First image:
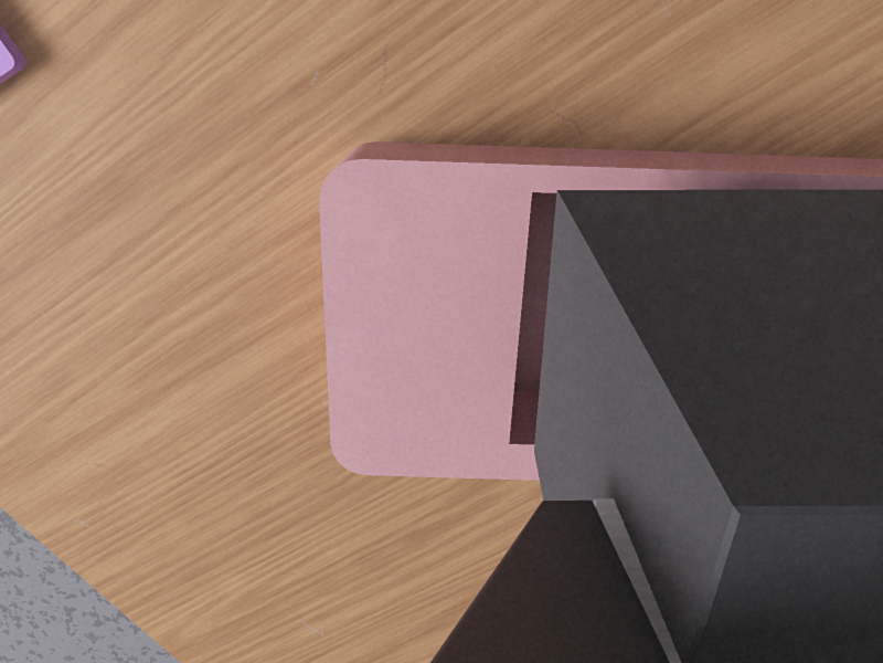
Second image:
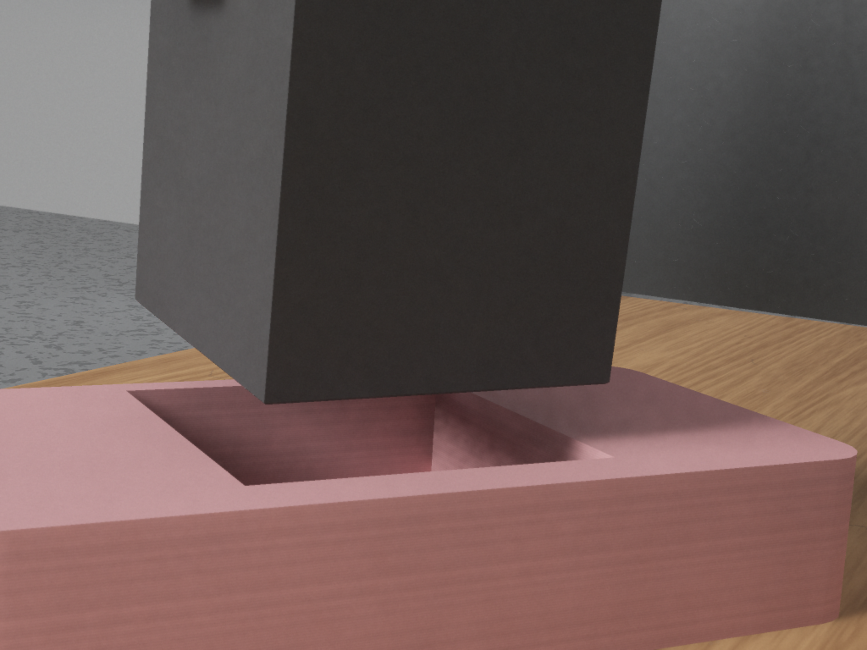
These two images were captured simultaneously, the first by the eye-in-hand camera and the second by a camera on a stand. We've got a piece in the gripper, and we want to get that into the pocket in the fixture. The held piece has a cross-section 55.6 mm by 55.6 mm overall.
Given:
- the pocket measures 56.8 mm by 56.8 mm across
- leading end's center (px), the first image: (691,334)
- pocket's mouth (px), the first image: (655,333)
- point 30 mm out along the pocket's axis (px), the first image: (712,408)
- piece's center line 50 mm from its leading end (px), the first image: (840,542)
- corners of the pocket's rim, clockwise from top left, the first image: (532,192), (829,202), (758,451), (508,444)
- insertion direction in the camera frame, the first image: [0.01, -0.40, 0.91]
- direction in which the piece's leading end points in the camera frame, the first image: [0.01, -0.48, 0.88]
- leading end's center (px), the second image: (361,341)
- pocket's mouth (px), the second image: (357,422)
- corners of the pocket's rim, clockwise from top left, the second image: (126,390), (437,377), (614,457), (244,485)
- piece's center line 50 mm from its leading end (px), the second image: (392,16)
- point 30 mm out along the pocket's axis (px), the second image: (367,228)
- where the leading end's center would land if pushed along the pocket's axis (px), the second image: (357,414)
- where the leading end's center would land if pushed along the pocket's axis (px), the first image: (670,311)

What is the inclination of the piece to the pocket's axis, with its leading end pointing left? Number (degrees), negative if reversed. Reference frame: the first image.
0

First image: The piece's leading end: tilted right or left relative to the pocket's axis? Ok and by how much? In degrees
0 deg

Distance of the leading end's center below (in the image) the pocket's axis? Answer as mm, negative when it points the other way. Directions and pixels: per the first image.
-5

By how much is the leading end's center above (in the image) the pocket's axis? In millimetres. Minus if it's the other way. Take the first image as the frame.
5

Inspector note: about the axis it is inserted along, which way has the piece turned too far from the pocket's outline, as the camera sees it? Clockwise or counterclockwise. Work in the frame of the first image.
counterclockwise

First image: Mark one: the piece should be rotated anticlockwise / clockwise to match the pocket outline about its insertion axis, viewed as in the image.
clockwise

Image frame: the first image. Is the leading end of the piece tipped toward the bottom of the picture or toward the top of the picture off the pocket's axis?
up

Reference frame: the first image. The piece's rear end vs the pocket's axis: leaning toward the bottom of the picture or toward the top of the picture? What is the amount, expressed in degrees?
down, 5 deg

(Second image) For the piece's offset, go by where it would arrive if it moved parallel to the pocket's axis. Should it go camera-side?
Yes.

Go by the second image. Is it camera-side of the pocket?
No.

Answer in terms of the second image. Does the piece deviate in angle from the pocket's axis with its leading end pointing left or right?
left
